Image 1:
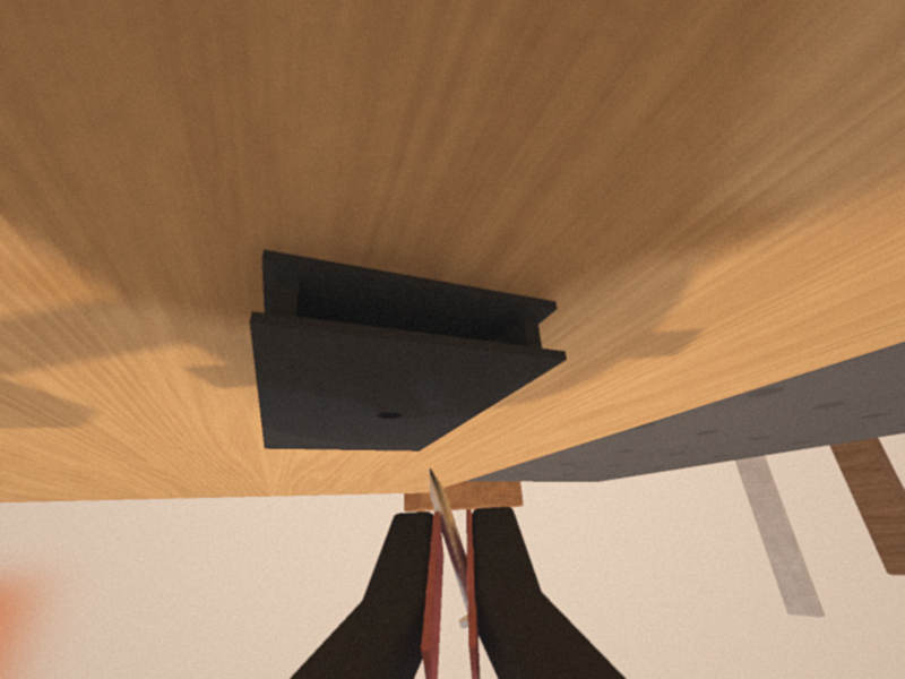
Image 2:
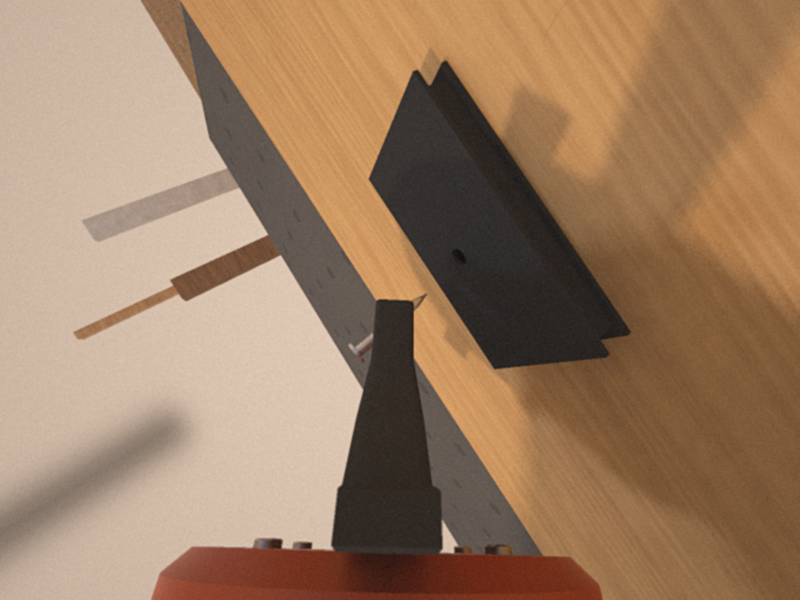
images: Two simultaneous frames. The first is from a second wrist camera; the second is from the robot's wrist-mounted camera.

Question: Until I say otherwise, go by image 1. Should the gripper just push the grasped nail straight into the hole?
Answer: No. Swing the grasped nail's tail end 17° to the left and 2° away from the viewer, pivoting on its tip. Move the grasped nail 8.9 mm to the left and 1.6 mm away from the viewer. Then push it straight in.
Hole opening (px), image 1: (389, 415)
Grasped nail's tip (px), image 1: (429, 468)
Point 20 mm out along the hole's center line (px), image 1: (387, 509)
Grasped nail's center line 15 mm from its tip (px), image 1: (453, 541)
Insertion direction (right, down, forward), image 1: [-0.05, -0.90, 0.43]
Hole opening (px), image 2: (459, 257)
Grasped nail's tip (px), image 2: (426, 294)
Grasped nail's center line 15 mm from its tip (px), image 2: (390, 324)
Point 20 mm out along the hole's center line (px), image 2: (409, 288)
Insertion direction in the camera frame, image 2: [0.77, -0.49, 0.40]
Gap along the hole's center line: 12.3 mm
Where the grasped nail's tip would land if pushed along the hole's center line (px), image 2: (454, 275)
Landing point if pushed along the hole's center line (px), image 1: (428, 412)
